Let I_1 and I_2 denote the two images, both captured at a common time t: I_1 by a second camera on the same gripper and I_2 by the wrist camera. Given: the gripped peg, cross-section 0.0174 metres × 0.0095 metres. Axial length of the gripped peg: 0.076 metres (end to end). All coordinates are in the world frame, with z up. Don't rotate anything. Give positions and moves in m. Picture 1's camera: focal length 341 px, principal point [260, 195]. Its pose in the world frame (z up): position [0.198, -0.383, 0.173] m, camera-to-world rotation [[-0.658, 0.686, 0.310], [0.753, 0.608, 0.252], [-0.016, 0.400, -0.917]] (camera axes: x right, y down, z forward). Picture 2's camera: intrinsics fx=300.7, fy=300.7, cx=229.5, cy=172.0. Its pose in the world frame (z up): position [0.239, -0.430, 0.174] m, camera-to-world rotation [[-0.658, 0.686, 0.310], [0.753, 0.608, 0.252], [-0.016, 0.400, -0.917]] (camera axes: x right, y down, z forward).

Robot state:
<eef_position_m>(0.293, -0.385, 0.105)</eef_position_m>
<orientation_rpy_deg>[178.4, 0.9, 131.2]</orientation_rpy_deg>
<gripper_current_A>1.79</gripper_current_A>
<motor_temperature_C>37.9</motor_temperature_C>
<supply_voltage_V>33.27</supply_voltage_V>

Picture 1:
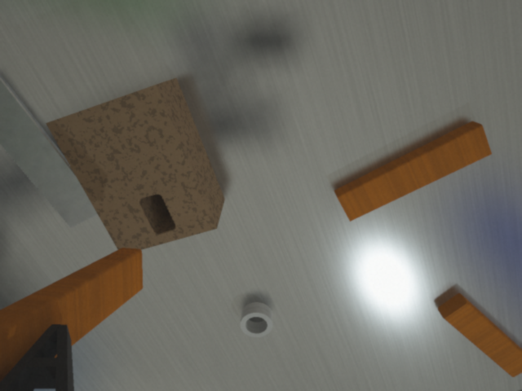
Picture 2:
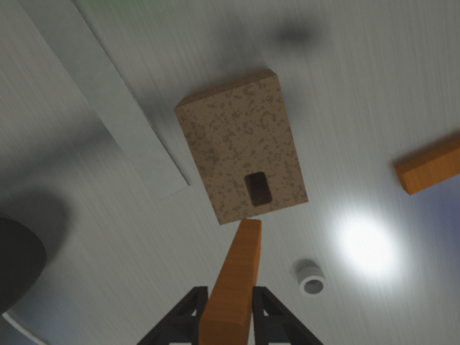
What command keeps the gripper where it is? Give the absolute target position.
(0.293, -0.385, 0.105)
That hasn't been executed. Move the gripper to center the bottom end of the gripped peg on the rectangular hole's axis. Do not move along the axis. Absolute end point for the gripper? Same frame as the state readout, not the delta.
(0.281, -0.389, 0.105)
